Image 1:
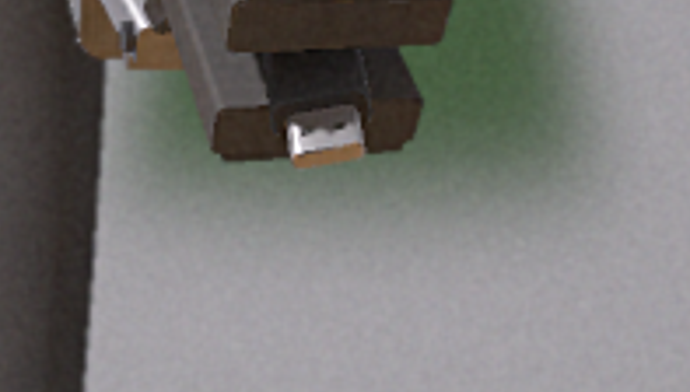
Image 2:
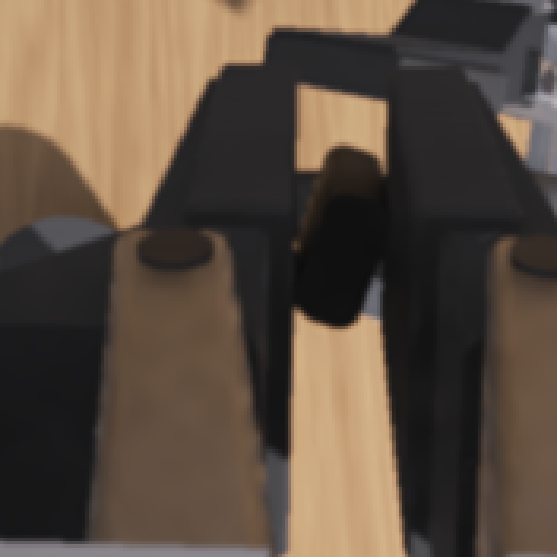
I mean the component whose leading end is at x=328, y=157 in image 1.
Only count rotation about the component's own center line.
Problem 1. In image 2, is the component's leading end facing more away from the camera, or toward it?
away

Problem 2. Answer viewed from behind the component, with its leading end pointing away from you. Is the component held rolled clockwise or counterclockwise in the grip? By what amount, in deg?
clockwise, 17.7 degrees

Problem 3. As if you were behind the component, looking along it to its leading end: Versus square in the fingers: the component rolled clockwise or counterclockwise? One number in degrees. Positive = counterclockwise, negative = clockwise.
-17.7

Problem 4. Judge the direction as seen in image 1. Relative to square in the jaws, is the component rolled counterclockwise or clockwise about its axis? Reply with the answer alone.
counterclockwise
